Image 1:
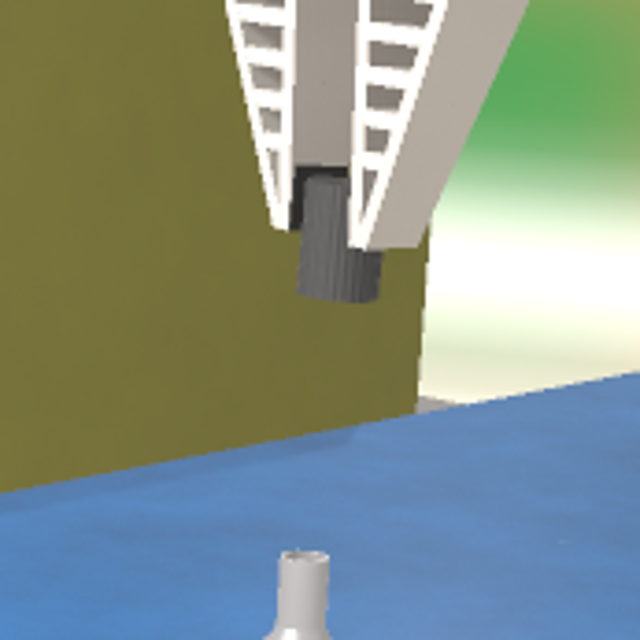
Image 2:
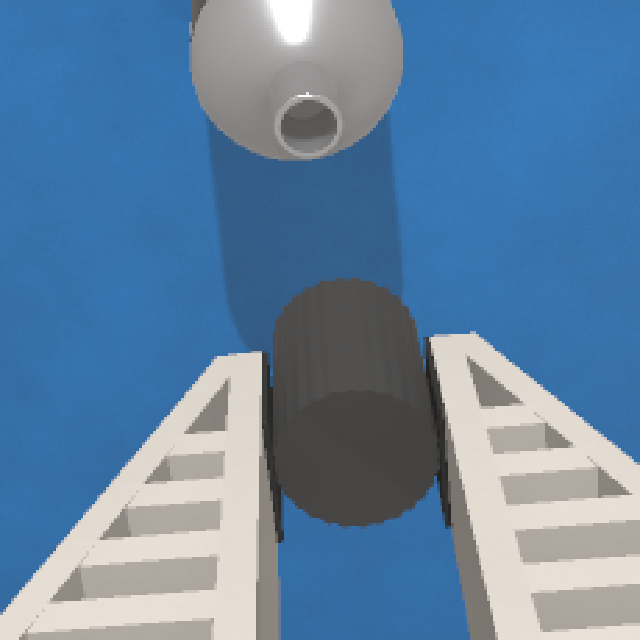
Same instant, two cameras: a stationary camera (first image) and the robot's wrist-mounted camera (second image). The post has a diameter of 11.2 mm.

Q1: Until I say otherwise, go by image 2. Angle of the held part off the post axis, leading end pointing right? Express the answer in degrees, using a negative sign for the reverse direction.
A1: 2
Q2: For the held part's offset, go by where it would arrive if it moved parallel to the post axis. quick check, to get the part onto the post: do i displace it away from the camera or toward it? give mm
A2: toward the camera, 5 mm
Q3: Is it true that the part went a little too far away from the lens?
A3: Yes
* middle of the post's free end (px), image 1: [305, 556]
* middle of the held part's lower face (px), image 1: [337, 295]
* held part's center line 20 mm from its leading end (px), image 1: [346, 203]
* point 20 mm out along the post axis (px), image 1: [310, 469]
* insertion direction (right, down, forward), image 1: [-0.08, 0.95, 0.29]
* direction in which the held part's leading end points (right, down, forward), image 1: [-0.10, 0.94, 0.31]
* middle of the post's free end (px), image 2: [308, 126]
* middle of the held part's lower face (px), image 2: [344, 341]
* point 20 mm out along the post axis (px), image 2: [317, 177]
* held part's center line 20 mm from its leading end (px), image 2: [354, 435]
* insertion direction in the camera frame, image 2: [-0.02, -0.41, 0.91]
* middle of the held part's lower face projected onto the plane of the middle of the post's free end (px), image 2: [312, 154]
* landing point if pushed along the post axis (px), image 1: [320, 553]
